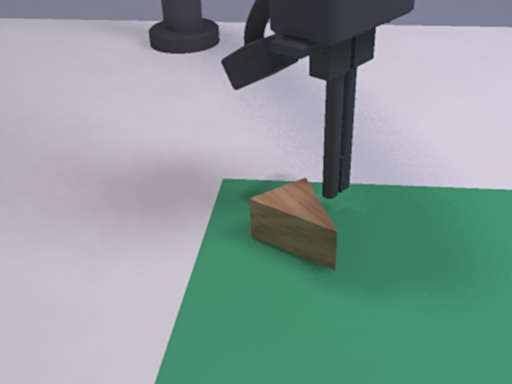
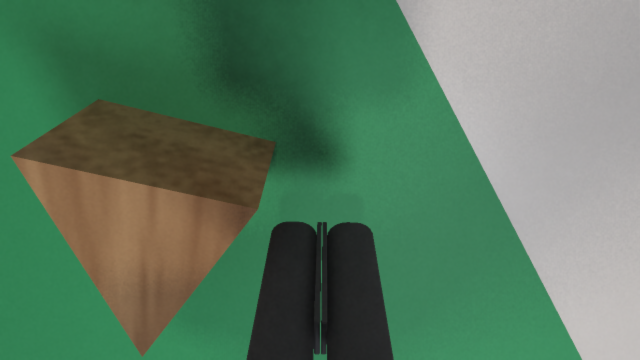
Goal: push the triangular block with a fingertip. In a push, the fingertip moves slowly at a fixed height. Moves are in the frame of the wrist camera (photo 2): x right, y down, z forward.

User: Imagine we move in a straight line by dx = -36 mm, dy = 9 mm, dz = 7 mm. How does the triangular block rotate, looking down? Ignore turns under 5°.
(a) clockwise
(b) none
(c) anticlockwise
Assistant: a

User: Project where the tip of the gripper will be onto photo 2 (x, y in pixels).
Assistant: (185, 267)
